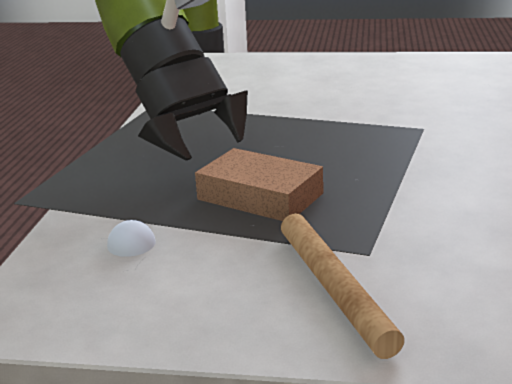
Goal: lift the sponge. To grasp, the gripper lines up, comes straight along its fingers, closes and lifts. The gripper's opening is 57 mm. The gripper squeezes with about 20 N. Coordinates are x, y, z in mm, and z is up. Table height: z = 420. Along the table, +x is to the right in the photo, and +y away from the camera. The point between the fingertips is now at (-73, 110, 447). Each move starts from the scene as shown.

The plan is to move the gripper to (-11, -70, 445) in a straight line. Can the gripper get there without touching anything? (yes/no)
no

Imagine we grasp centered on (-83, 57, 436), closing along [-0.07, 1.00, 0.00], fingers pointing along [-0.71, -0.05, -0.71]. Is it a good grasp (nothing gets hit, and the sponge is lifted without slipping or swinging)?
No
